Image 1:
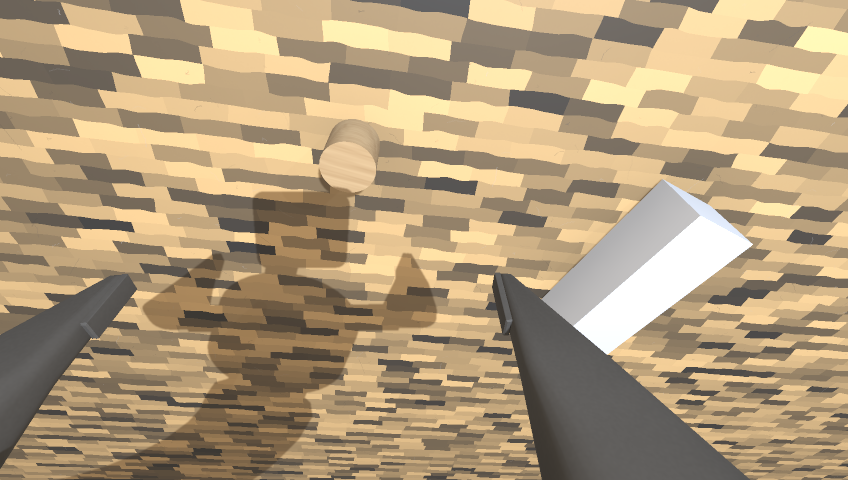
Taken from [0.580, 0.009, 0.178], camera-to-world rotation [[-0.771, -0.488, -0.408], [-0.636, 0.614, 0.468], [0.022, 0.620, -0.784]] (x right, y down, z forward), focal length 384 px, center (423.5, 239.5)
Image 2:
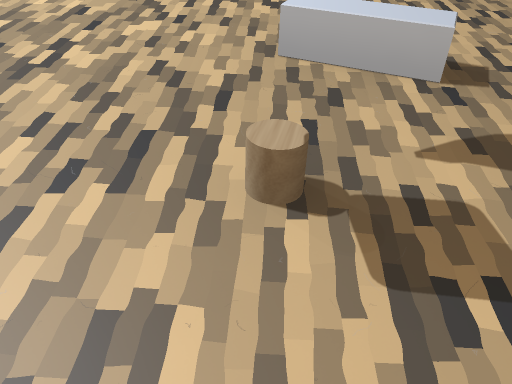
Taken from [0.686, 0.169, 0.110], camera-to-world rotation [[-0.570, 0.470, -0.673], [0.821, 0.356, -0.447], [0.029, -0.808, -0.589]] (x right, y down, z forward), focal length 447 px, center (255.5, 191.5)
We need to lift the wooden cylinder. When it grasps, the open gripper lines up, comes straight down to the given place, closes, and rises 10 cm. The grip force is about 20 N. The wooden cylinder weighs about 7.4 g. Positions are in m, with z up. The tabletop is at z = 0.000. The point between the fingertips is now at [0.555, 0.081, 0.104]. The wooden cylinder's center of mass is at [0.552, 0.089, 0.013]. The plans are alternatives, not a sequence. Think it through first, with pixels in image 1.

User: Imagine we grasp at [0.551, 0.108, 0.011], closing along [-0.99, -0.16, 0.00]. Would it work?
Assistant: Open fingertips: [233, 136] and [416, 219]
Their height above the table: 0.011 m
Way in: clear.
Between the pads: nothing. They close 0.003 m to the side of it.
Answer: No

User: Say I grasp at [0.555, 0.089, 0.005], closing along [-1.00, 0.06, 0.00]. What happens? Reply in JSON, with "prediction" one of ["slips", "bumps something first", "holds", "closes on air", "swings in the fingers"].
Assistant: Open fingertips: [257, 74] and [421, 201]
Their height above the table: 0.005 m
Way in: clear.
The fingers overlap it by 0.020 m from their tips.
Width at the pads: 0.023 m
Once gripped, the pads press on it head-on.
Weight: about 7.4 g
Center of mass: [351, 155], 0.000 m horizontally from the middle of where it's gripped
The pads can hold that.
Answer: {"prediction": "holds"}

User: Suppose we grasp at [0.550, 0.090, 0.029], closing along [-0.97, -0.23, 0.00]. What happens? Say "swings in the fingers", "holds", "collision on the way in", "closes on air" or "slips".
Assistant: Open fingertips: [237, 129] and [446, 213]
Their height above the table: 0.029 m
Way in: clear.
Between the pads: nothing. They close 0.003 m short of it.
Answer: closes on air

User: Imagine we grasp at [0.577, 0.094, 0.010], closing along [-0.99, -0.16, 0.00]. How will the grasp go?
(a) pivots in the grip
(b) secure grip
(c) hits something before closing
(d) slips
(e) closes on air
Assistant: Open fingertips: [188, 73] and [393, 174]
Their height above the table: 0.010 m
Way in: clear.
The fingers overlap it by 0.016 m from their tips.
Width at the pads: 0.024 m
Once gripped, the pads press on it head-on.
Weight: about 7.4 g
Center of mass: [351, 155], 0.001 m horizontally from the middle of where it's gripped
The pads can hold that.
Answer: b

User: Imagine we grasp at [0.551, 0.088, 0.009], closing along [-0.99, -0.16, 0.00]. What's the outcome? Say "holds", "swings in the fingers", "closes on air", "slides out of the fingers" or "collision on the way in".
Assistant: Open fingertips: [255, 99] and [441, 192]
Their height above the table: 0.009 m
Way in: clear.
The fingers overlap it by 0.017 m from their tips.
Width at the pads: 0.024 m
Once gripped, the pads press on it head-on.
Weight: about 7.4 g
Center of mass: [351, 155], 0.001 m horizontally from the middle of where it's gripped
The pads can hold that.
Answer: holds

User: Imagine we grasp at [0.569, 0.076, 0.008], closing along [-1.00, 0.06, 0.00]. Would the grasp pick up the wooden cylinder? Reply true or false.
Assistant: Open fingertips: [234, 22] and [415, 170]
Their height above the table: 0.008 m
Way in: clear.
The fingers overlap it by 0.018 m from their tips.
They only catch its edge, so the first finger pushes it aside.
Answer: false

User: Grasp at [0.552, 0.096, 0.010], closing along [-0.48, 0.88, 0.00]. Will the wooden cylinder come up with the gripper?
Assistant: Open fingertips: [339, 239] and [351, 58]
Their height above the table: 0.010 m
Way in: clear.
The fingers overlap it by 0.015 m from their tips.
Width at the pads: 0.024 m
Once gripped, the pads press on it about 5° from head-on.
Weight: about 7.4 g
Center of mass: [351, 155], 0.003 m horizontally from the middle of where it's gripped
The pads can hold that.
Answer: Yes.
